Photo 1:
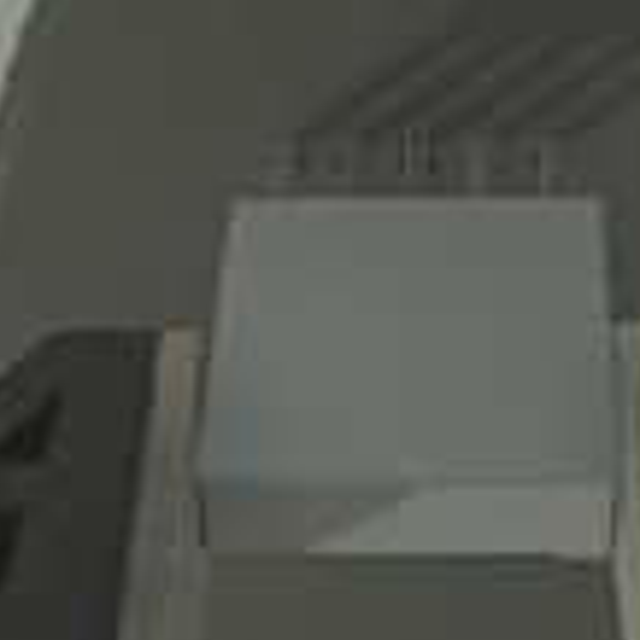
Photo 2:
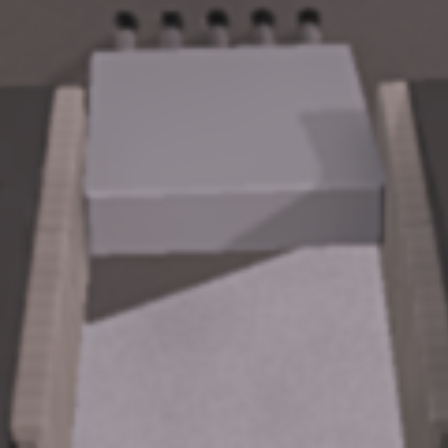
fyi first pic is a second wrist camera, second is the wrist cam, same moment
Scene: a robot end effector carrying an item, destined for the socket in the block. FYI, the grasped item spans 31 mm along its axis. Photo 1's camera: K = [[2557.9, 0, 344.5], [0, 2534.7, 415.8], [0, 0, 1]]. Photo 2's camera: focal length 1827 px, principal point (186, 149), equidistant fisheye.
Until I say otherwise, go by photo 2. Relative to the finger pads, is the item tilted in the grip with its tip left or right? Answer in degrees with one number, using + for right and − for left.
-2

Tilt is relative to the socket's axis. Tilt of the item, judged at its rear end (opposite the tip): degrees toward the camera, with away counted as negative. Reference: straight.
5°

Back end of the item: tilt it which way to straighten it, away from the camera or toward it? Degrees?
Away from the camera, 5°

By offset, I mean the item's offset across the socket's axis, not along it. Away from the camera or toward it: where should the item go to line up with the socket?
Toward it

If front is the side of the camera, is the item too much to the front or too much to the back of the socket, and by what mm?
Too much to the back, 1 mm.

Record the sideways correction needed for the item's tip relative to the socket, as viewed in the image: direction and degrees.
Right, 2°

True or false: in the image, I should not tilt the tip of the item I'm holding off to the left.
True
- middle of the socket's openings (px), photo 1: (420, 161)
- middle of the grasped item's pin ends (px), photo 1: (419, 150)
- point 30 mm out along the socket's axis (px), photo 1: (427, 474)
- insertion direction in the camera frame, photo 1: [0.02, -0.54, 0.84]
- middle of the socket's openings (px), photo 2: (216, 22)
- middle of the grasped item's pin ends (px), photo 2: (217, 34)
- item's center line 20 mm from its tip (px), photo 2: (228, 146)
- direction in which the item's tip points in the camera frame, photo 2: [-0.02, -0.43, 0.90]
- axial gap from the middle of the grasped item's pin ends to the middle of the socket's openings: 0 mm
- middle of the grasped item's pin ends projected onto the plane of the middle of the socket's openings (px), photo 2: (217, 32)
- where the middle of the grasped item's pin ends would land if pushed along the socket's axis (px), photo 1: (419, 147)

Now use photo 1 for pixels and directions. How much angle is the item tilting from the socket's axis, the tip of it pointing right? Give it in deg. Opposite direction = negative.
2

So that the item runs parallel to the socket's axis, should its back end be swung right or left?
right
